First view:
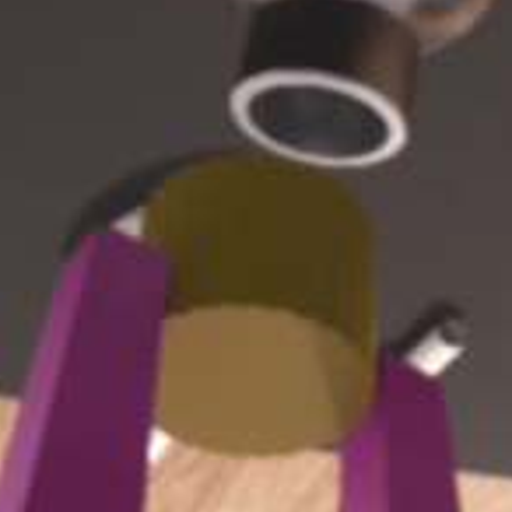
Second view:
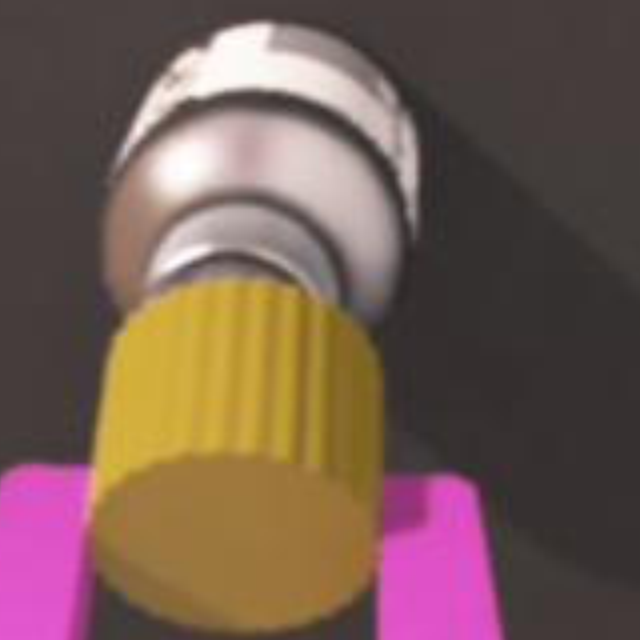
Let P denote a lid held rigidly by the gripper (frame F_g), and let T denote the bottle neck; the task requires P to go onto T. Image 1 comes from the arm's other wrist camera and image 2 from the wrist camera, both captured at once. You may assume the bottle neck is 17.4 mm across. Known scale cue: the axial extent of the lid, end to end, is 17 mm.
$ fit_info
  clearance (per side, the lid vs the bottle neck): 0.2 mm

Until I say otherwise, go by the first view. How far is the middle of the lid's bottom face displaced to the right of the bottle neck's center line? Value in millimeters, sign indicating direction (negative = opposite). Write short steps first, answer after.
Leading end at x=257, y=237, bottle neck at x=318, y=122
Gap along the axis ≈ 12.6 mm
Pushed straight on, it lands at x=283, y=122
Its miss has a component of 34.5 px left
Scale that way ≈ 10.31 px/mm
Offset = 34.5 / 10.31 = 3.3 mm
Answer: -3.3

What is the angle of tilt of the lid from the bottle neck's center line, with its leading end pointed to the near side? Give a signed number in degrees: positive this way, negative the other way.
-18

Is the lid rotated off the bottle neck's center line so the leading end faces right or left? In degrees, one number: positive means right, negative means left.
-6

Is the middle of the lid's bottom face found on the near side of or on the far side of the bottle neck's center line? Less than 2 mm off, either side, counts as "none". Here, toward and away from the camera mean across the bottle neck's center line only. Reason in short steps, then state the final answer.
The first view: leading end at x=257, y=237, bottle neck at x=318, y=122
The second view: leading end at x=244, y=375, bottle neck at x=231, y=336
Let g be the gap along the axis, d the offset away from the first view's camera, and s the offset to the right in the first view
s ≈ -3.3 mm
In the first view it looks 11.7 mm out along the axis: 0.88 g + 0.48 d + 0.01 s = 11.7
In the second view it looks 2.8 mm out along the axis: 0.45 g - 0.7 d + 0.56 s = 2.8
Solving: g = 12.6 mm, d = 1.4 mm
Answer: none
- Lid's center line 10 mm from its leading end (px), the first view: x=251, y=320
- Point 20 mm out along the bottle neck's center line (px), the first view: x=278, y=311
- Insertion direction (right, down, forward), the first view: [0.17, -0.85, 0.50]
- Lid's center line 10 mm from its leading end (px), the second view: x=237, y=470
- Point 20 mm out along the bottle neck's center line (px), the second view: x=204, y=448
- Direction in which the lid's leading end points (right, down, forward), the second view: [0.02, -0.67, 0.74]
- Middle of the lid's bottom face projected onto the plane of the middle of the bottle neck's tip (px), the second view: x=259, y=310

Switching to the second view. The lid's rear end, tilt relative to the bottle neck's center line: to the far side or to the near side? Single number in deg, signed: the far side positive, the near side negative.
+18

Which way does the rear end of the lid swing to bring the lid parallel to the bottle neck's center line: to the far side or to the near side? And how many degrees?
18° to the near side

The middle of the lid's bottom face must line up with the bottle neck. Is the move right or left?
Left

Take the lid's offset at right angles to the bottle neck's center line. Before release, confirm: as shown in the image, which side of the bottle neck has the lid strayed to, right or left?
Right

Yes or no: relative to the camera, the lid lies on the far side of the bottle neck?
No

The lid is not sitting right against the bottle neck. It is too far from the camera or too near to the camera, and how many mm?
Too near to the camera, by 3.1 mm.

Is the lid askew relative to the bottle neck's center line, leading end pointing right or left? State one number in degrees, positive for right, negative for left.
-6

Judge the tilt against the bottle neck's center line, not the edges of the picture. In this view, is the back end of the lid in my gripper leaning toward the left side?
No
